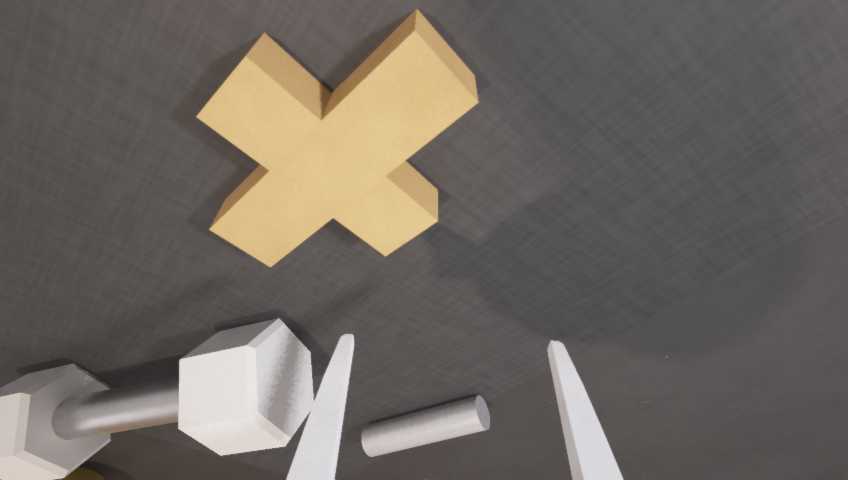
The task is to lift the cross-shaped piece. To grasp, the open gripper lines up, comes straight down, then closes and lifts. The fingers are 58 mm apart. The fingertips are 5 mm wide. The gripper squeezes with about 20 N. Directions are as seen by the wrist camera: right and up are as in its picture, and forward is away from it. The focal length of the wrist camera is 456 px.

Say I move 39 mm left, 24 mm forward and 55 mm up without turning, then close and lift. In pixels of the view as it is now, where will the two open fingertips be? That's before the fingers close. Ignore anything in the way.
(253, 165) and (419, 171)

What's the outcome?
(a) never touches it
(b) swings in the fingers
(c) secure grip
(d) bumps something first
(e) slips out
c

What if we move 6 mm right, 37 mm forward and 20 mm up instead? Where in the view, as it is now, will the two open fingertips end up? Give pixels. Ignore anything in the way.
(383, 265) and (536, 270)

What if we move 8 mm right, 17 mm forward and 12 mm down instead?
(386, 363) and (559, 368)

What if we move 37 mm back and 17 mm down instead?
(326, 457) and (596, 465)
